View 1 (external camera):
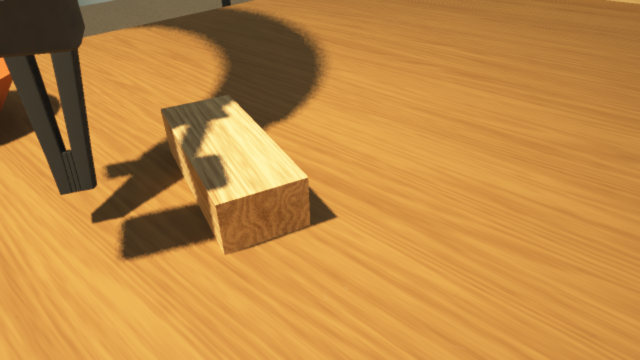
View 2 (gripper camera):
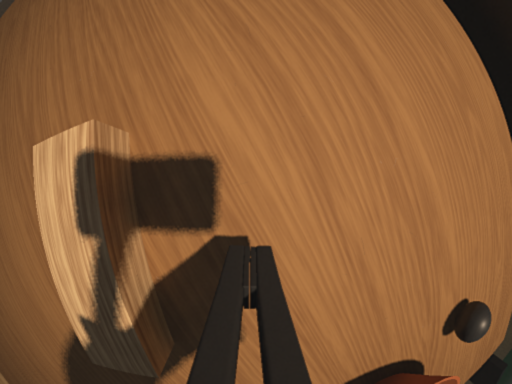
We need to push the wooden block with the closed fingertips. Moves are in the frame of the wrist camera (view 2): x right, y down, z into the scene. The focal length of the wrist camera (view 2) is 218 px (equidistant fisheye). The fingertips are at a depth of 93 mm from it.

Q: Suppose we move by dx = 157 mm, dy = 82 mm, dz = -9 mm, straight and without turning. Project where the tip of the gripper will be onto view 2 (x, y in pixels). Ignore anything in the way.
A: [460, 338]

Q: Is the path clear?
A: Yes.
